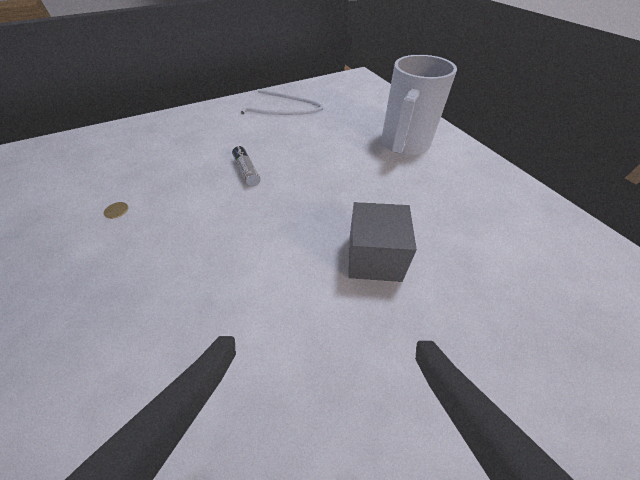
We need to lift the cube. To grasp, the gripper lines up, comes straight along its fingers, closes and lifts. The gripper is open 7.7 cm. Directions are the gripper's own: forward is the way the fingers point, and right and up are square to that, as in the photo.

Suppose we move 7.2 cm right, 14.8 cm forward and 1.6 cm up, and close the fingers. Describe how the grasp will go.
A finger hits the cube on the way in.
